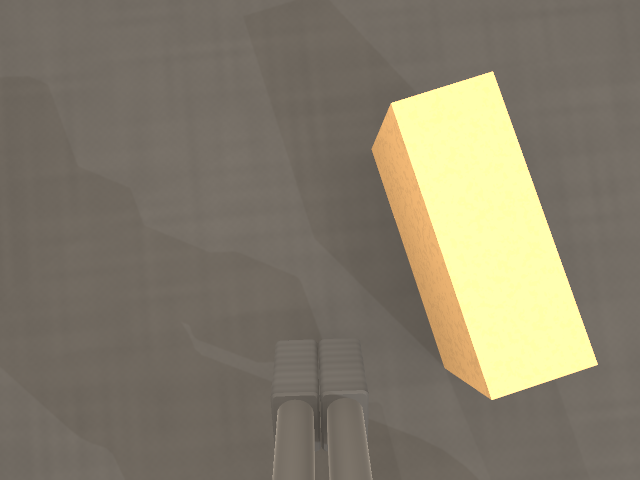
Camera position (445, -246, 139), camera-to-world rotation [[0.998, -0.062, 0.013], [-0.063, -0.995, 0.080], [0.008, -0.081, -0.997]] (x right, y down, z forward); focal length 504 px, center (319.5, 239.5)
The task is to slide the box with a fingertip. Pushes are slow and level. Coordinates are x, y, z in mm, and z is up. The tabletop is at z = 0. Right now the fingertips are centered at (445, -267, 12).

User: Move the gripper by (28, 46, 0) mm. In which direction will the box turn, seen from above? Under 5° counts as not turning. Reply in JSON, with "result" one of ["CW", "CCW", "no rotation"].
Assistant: {"result": "CW"}

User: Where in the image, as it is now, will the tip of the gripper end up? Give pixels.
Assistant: (415, 177)

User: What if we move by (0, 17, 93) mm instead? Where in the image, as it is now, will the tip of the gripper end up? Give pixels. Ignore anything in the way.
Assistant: (303, 343)
